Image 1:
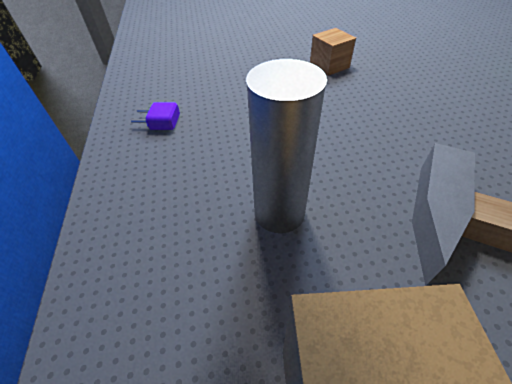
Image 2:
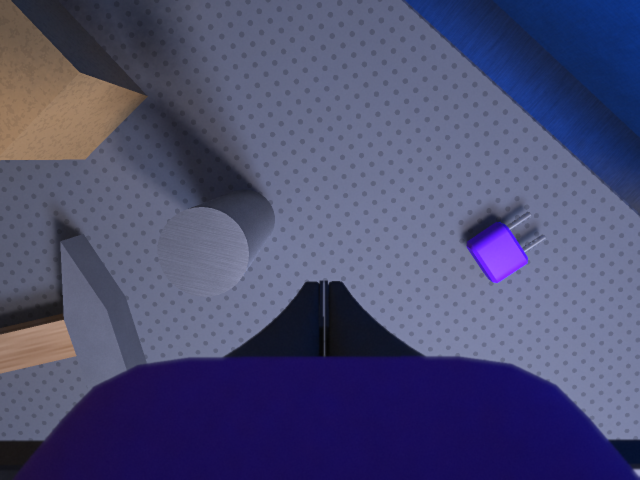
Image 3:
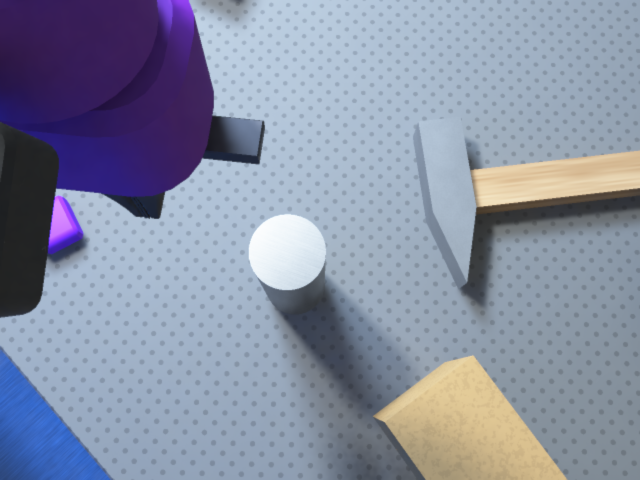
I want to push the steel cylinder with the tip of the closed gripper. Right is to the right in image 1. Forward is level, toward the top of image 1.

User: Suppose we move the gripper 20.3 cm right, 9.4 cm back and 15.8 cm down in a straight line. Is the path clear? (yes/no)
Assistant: yes
